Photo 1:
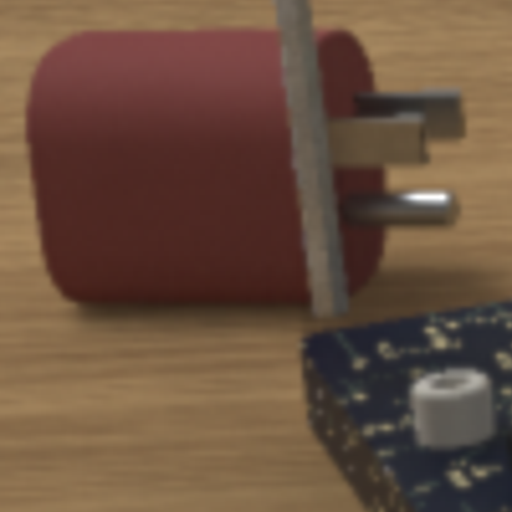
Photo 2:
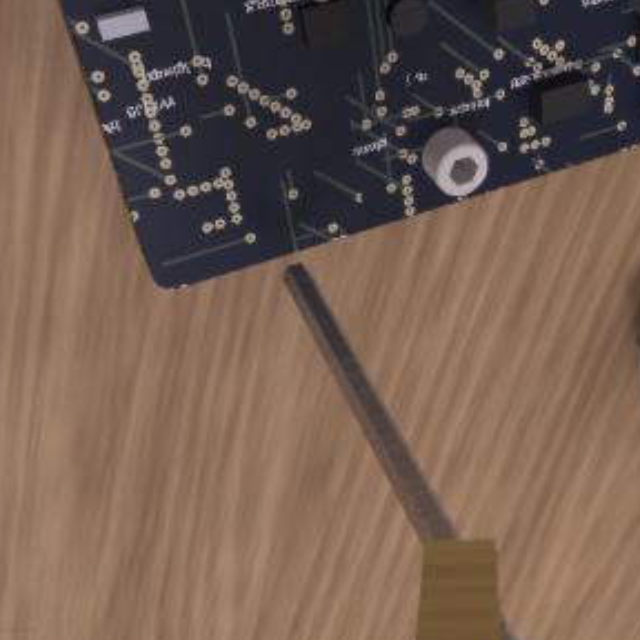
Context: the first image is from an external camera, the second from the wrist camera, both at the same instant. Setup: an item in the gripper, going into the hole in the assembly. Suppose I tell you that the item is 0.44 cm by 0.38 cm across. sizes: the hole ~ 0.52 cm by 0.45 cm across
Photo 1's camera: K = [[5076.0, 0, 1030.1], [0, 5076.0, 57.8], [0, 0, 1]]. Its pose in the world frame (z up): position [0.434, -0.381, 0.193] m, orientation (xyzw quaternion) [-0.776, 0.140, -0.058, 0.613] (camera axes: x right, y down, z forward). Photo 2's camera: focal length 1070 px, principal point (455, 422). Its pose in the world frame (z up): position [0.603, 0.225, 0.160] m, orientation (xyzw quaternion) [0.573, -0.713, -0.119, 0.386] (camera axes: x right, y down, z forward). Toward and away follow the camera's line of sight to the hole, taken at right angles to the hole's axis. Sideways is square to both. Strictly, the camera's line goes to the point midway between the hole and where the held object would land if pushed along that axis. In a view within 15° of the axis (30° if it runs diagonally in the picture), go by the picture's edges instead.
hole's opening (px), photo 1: (450, 382)
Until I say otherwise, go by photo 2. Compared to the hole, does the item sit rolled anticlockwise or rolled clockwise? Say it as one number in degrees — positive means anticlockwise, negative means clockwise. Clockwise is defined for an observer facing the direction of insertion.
-1
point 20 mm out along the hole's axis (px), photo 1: (430, 212)
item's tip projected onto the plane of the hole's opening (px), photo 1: (333, 326)
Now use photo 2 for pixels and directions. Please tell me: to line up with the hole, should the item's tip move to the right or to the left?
right
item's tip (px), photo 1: (331, 313)
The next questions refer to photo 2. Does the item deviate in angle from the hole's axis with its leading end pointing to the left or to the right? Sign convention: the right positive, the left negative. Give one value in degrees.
1
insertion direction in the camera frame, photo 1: [0.08, 0.97, 0.24]
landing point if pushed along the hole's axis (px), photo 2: (292, 268)
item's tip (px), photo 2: (295, 273)
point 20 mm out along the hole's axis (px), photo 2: (522, 234)
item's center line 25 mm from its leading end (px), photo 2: (347, 369)
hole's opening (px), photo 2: (463, 171)
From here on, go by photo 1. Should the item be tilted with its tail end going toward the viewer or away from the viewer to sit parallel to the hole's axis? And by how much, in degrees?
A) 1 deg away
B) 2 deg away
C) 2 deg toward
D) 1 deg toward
C
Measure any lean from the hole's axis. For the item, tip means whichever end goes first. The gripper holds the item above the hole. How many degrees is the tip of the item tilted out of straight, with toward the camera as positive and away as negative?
+2°
